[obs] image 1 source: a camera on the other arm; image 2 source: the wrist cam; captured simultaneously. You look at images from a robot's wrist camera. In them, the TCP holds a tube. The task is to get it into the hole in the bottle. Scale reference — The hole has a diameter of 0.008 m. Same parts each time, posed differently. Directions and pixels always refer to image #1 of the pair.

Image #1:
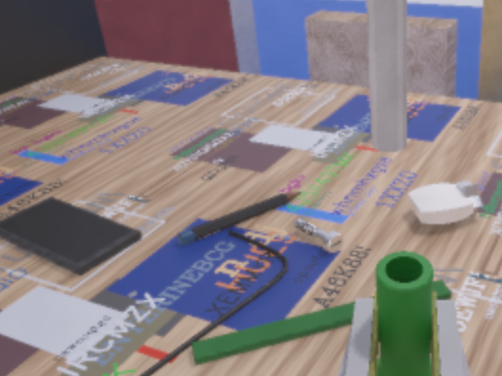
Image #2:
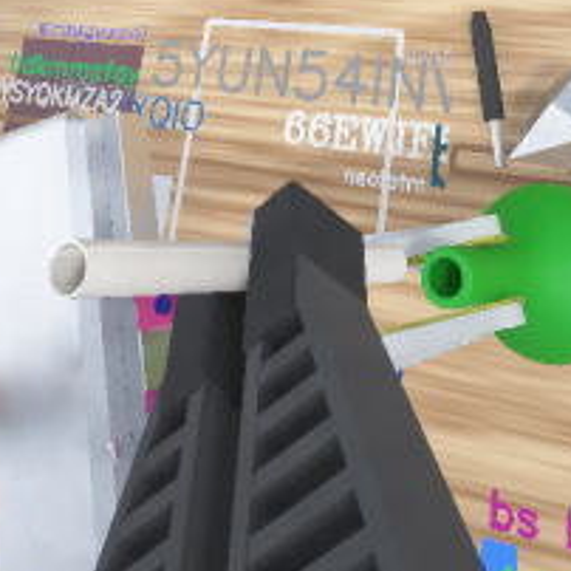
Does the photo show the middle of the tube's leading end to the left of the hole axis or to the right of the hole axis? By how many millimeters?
2.4 mm left
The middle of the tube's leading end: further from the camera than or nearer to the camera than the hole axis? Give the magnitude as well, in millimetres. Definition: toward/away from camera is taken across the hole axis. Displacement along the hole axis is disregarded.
3.8 mm further
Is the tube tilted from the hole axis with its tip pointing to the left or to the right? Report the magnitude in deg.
0 deg
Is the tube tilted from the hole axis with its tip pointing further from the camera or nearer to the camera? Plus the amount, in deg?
4 deg nearer
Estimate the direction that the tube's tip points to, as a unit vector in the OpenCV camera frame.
[0.04, 0.83, 0.55]
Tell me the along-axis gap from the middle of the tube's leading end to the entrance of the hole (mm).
28.7

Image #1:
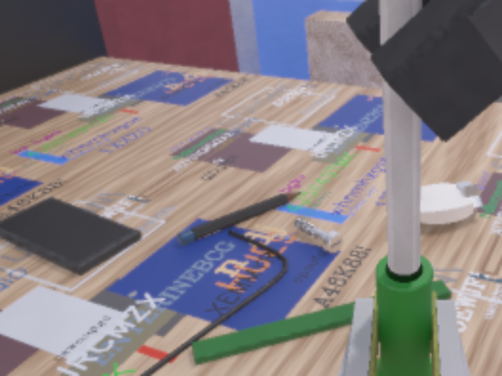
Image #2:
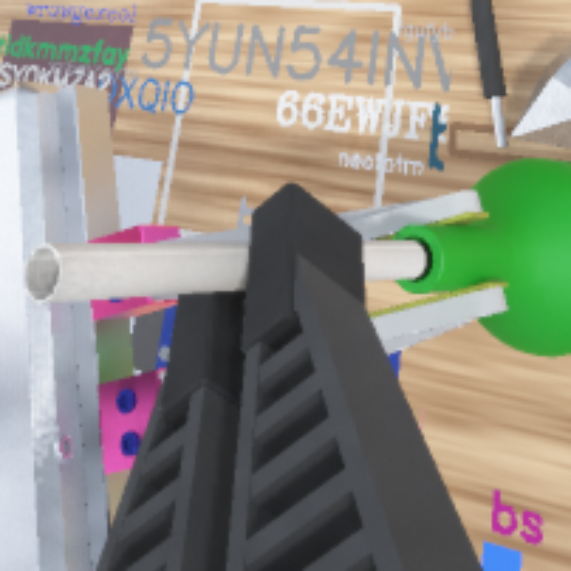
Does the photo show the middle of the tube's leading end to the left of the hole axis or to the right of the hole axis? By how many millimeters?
0.0 mm
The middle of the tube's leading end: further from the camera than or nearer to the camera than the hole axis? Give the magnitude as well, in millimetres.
0.0 mm
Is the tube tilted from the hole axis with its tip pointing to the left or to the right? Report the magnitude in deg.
0 deg
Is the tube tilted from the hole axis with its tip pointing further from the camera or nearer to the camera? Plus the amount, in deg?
0 deg
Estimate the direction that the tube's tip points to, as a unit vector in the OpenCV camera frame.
[0.05, 0.80, 0.60]
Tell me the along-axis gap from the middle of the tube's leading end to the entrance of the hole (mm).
1.6

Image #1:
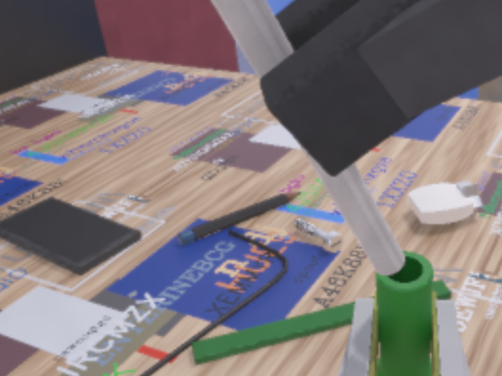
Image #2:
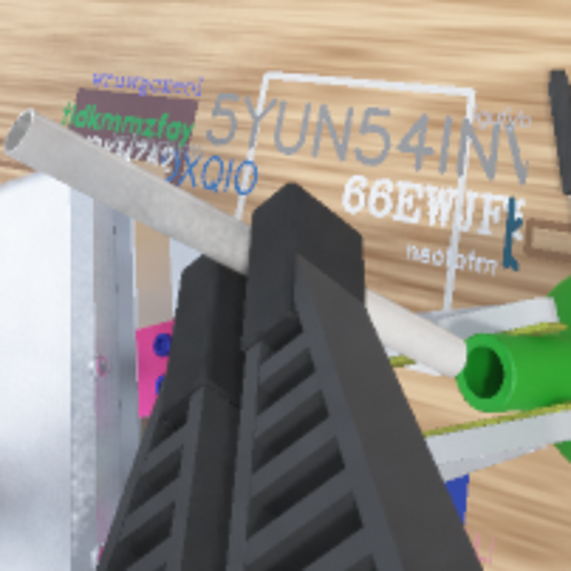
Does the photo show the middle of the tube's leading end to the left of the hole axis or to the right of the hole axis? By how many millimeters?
3.0 mm left
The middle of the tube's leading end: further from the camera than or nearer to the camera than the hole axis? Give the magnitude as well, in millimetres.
2.7 mm nearer
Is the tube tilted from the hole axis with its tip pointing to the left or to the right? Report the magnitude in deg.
19 deg right
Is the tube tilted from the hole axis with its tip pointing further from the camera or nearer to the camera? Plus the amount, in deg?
7 deg further
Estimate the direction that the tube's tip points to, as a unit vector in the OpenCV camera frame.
[0.37, 0.67, 0.64]
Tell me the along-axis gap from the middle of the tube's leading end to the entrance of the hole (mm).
4.7

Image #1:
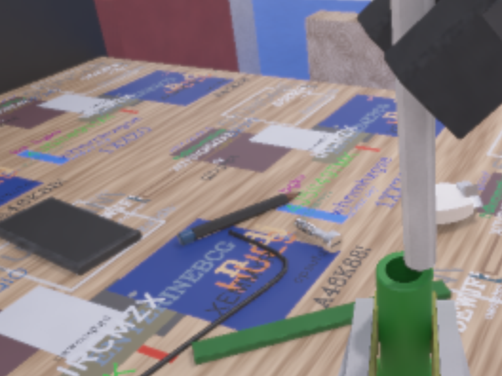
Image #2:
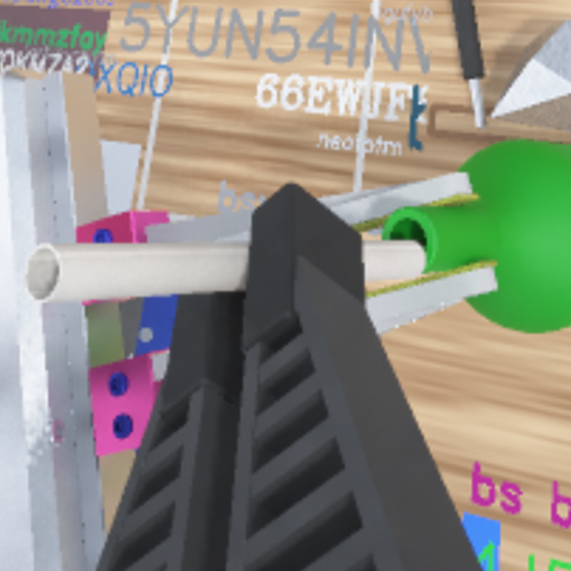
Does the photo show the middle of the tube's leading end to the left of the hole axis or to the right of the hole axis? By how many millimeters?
3.4 mm right
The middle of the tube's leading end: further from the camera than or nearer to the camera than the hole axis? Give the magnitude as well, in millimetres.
0.8 mm further
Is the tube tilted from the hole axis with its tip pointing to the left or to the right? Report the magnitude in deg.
2 deg right
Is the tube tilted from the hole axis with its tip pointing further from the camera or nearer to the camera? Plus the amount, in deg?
1 deg further
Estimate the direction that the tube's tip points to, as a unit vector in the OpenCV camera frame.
[0.08, 0.78, 0.62]
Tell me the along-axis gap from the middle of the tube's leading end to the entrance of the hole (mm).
2.2

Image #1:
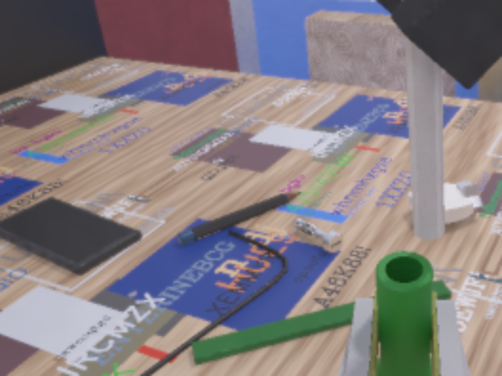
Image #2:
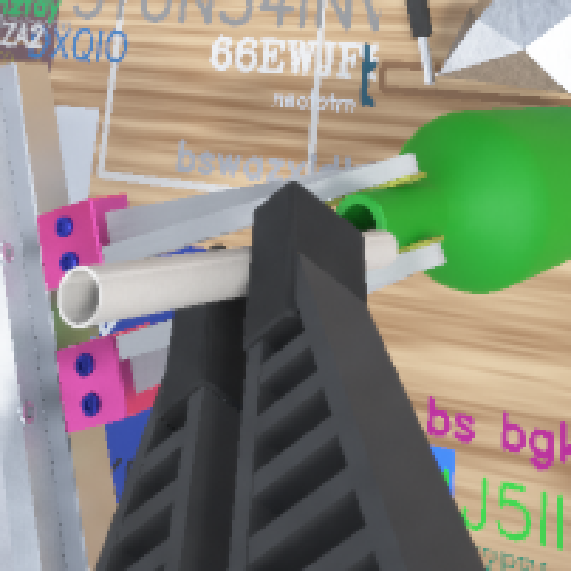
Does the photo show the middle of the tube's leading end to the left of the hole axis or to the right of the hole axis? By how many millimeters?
5.2 mm right
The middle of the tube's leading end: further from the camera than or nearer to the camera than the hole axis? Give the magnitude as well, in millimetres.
6.6 mm further
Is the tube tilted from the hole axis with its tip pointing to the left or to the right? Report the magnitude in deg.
2 deg right
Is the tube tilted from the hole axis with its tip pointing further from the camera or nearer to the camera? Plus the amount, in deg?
5 deg nearer
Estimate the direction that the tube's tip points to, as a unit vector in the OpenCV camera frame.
[0.08, 0.84, 0.53]
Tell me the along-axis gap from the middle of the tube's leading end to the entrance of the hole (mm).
5.0
